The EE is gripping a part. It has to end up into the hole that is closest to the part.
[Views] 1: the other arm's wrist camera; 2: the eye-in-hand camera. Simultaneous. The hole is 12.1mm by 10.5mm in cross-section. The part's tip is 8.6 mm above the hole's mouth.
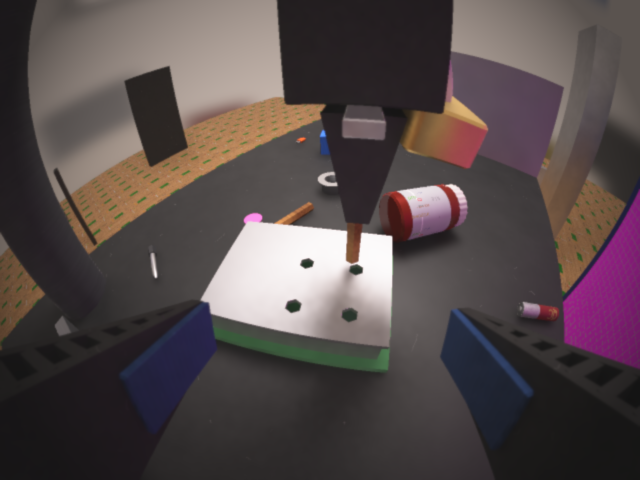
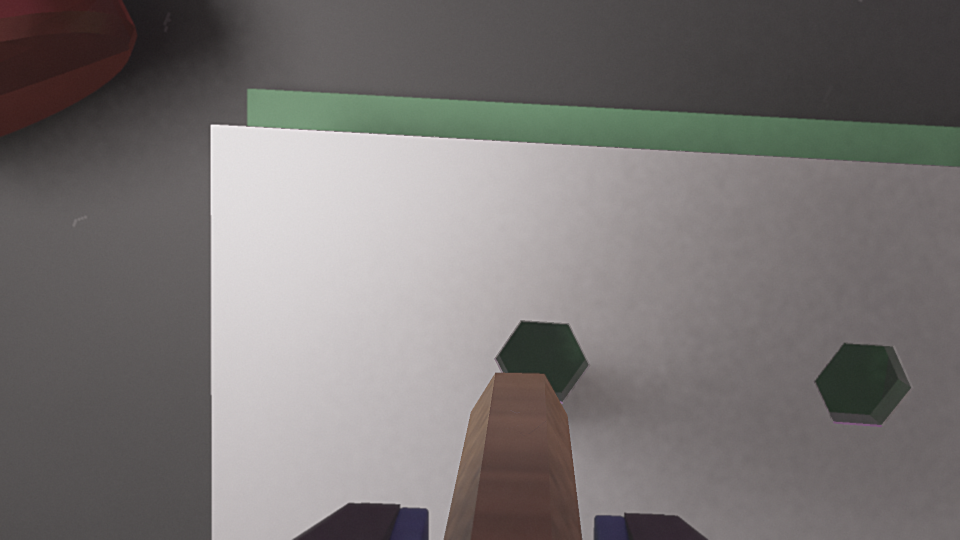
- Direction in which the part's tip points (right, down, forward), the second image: [0.06, -0.17, 0.98]
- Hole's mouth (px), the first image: (356,269)
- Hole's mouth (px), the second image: (542,362)
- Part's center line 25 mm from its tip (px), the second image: (514,507)
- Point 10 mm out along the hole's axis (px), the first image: (357,260)
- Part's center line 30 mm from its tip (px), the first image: (354,228)
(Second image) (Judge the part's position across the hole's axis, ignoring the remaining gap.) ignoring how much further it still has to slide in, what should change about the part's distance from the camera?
make it closer
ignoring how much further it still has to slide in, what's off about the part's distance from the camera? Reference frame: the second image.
it's too far
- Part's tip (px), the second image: (519,412)
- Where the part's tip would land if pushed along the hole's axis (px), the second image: (520,390)
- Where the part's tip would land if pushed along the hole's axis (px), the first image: (351,266)
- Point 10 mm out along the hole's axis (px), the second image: (543,386)
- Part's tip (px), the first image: (352,258)
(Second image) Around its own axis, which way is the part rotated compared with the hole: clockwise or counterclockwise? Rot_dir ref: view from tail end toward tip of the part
Counterclockwise
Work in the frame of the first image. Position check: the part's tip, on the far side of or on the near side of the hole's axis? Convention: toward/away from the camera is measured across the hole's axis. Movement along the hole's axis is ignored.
Far side
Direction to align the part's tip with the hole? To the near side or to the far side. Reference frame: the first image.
Near side
